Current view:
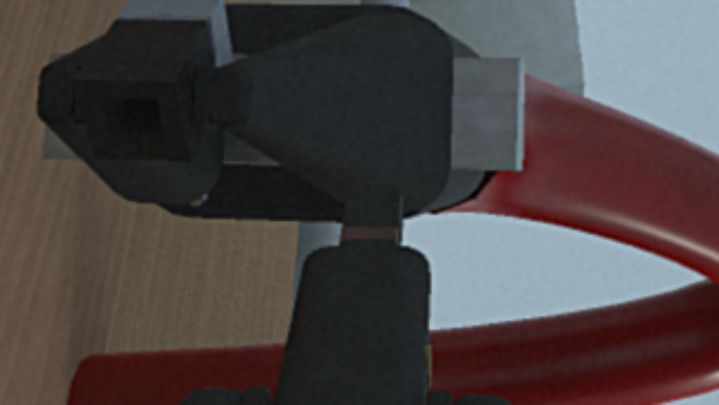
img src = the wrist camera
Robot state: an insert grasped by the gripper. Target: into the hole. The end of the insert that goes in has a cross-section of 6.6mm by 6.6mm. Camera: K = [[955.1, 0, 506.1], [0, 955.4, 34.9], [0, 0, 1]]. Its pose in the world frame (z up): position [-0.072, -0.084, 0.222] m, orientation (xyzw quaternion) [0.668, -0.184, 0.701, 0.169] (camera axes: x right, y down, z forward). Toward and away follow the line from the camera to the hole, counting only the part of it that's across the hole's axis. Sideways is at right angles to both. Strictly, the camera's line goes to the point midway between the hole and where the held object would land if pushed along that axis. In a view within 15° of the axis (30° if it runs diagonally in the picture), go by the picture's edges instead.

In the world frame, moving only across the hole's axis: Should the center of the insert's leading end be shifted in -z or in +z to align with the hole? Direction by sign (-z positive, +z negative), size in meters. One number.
0.0324
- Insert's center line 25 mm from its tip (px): (357, 351)

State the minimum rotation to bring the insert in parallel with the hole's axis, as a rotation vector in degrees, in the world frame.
[0, -3, 3]
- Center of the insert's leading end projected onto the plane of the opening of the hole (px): (384, 161)
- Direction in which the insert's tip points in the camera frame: [-0.04, -0.48, 0.87]
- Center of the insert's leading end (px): (377, 199)
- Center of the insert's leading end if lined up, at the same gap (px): (112, 158)
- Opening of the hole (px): (133, 121)
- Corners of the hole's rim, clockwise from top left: (99, 97), (157, 99), (167, 144), (110, 143)

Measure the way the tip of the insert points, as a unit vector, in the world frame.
[1.00, 0.00, 0.01]

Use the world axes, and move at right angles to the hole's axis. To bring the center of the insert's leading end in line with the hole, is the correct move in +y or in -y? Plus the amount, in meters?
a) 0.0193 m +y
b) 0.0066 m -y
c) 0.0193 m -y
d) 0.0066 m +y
d

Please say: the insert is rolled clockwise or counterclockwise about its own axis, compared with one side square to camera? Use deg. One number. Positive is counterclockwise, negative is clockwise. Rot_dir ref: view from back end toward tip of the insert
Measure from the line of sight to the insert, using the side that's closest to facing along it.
8
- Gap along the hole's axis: 0.0076 m
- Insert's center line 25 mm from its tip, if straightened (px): (346, 360)

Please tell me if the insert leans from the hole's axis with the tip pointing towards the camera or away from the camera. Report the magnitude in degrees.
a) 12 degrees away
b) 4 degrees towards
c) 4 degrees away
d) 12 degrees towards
c

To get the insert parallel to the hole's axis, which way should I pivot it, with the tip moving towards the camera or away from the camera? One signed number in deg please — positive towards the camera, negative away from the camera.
4
